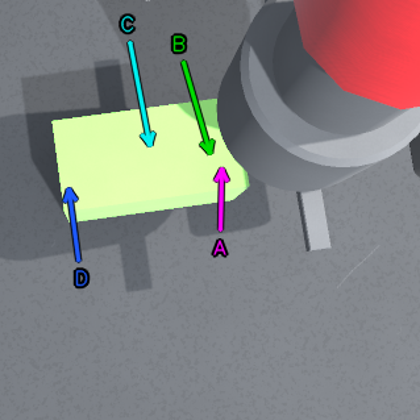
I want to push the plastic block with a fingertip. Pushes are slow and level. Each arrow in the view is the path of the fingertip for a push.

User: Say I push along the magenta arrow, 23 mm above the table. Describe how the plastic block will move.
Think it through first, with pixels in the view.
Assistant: The push goes from [220, 229] to [221, 169].
In the view, it goes mostly up.
The center of mass is at [147, 162].
The push's line passes right of the center of mass.
Pushing up, right of the center of mass, turns it counterclockwise.
Answer: It slides, and turns counterclockwise by about 25° (seen from above).
